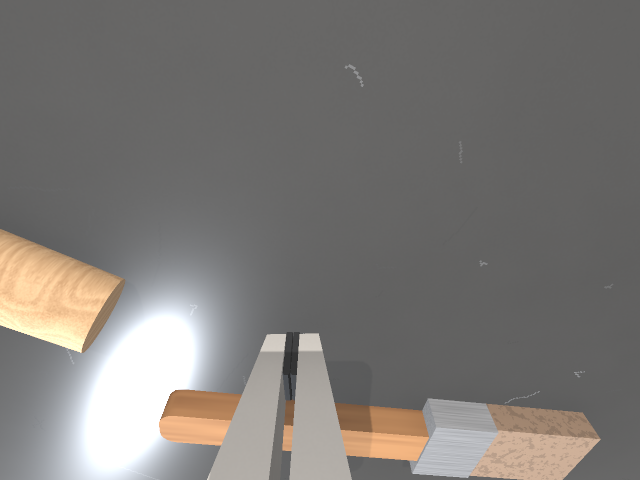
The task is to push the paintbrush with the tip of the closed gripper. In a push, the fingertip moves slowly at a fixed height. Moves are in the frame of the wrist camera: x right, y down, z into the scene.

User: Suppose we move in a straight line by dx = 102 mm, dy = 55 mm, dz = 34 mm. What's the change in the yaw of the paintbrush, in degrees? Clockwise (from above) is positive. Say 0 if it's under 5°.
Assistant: 20
